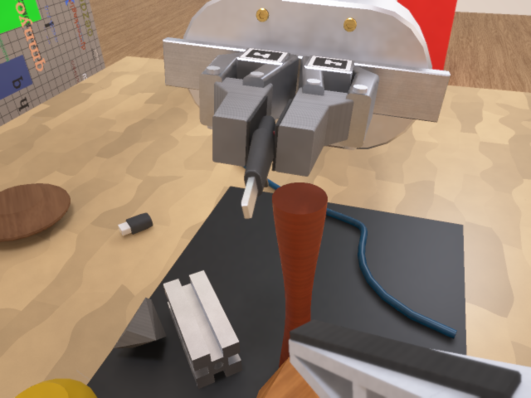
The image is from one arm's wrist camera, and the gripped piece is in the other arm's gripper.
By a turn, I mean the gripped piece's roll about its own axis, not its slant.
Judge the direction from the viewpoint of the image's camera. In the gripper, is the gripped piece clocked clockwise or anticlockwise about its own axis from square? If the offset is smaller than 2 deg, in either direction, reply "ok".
Anticlockwise
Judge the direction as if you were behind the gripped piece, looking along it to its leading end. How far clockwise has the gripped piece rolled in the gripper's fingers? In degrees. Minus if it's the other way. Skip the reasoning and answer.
13
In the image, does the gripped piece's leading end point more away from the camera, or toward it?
Toward
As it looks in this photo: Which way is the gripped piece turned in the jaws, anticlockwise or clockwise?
Anticlockwise
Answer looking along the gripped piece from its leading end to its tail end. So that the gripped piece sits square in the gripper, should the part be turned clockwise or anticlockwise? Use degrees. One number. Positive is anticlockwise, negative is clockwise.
-13
